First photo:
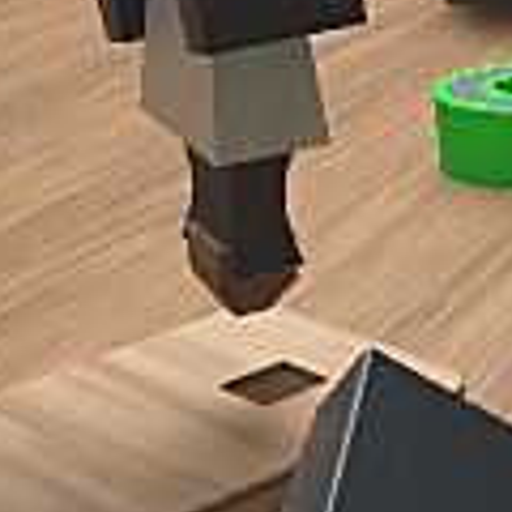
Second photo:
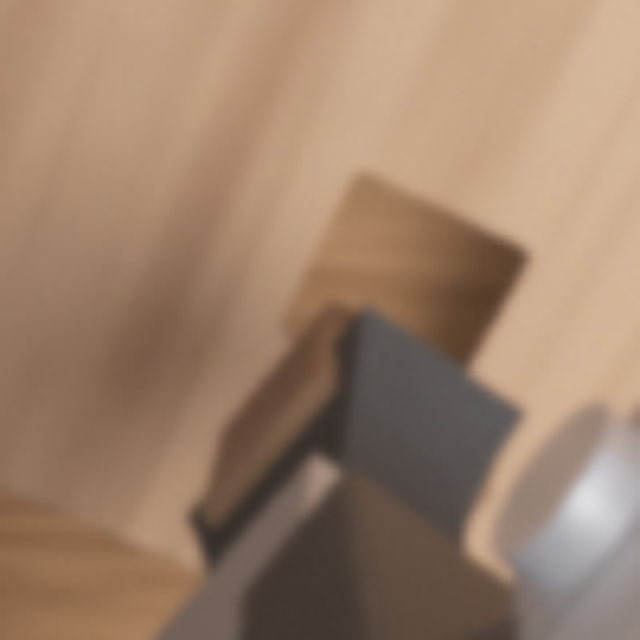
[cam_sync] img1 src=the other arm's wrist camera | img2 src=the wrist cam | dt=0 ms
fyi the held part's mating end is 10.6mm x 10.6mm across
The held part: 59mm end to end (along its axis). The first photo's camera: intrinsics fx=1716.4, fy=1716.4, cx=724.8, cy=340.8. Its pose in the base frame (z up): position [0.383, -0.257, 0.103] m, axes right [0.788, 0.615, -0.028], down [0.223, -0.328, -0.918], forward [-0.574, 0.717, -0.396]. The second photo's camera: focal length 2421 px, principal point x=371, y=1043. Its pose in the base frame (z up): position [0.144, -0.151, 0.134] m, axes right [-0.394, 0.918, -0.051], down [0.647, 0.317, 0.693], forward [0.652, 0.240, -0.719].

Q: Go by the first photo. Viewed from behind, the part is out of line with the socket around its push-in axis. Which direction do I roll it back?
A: Counterclockwise
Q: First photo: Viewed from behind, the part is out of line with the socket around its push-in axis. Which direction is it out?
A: Clockwise
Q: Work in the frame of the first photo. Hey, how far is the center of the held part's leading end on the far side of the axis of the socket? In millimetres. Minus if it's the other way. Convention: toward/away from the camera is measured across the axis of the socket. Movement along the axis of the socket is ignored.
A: 0
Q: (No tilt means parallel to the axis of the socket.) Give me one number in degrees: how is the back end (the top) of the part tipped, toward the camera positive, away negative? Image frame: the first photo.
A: +6.0°
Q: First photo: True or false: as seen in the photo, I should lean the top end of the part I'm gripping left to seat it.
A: True
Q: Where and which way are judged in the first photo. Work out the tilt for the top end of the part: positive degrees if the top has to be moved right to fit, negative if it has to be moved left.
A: -4.0°
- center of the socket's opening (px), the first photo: x=274, y=383
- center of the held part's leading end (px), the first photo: x=245, y=306
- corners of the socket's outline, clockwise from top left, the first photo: x=216, y=386, x=282, y=360, x=331, y=379, x=265, y=407
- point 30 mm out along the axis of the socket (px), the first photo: x=243, y=169
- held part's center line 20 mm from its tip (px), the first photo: x=236, y=164
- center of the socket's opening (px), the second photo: x=403, y=293
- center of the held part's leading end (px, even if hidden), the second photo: x=369, y=367
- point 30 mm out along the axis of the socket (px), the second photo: x=376, y=597
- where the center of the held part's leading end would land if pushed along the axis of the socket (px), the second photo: x=380, y=263
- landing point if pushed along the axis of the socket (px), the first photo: x=257, y=386
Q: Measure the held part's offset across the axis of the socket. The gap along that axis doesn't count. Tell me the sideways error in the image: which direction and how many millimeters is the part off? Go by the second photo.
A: Left, 1 mm
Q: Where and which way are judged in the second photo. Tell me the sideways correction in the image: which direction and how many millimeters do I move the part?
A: Right, 1 mm
